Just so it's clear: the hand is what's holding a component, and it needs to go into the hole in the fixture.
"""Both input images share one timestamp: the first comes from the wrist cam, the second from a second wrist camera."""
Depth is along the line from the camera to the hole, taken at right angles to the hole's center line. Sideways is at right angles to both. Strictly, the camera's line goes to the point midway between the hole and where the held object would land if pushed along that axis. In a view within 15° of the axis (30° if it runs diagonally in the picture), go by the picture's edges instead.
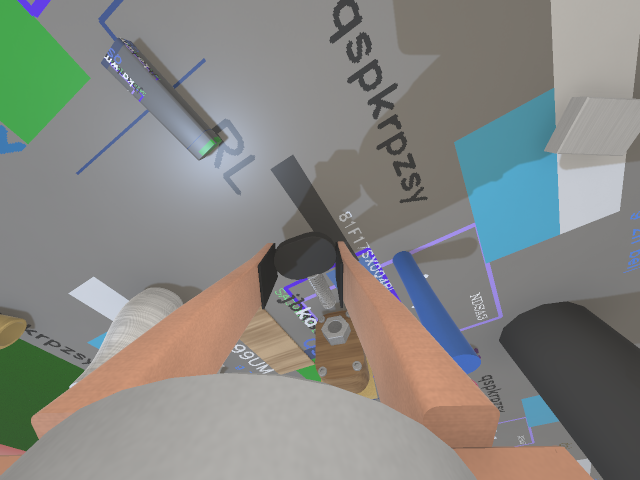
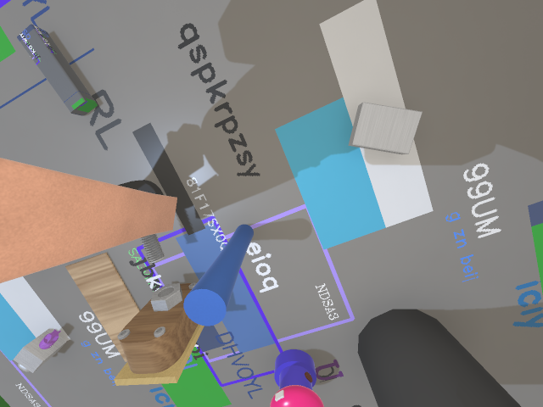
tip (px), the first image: (329, 303)
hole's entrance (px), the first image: (334, 326)
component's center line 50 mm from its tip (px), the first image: (298, 245)
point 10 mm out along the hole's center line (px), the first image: (331, 317)
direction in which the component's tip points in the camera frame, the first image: [0.37, 0.80, 0.47]
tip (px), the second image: (157, 259)
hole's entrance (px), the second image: (165, 291)
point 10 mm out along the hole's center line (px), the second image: (162, 279)
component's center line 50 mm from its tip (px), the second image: (129, 189)
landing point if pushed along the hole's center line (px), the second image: (167, 293)
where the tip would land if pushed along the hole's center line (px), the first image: (338, 328)
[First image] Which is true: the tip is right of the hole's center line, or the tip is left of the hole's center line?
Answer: right
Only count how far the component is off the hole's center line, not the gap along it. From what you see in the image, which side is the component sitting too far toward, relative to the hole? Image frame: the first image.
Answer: The right
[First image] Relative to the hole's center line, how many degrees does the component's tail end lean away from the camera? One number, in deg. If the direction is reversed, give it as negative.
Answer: 2
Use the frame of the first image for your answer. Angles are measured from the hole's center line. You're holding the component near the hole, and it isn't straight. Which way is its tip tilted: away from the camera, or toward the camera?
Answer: toward
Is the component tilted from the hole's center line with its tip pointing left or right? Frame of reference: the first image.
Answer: right
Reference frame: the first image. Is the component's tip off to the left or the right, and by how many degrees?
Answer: The right, 6°
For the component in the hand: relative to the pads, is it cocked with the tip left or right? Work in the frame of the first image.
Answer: right
